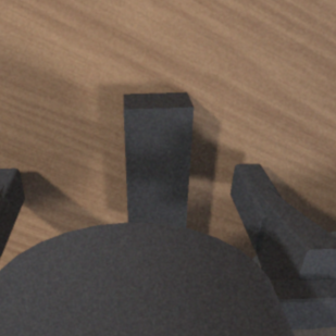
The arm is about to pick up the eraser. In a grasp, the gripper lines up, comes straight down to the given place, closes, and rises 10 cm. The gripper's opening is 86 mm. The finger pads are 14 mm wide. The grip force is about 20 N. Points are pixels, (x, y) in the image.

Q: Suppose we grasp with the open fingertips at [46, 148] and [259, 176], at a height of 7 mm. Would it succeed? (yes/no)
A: yes
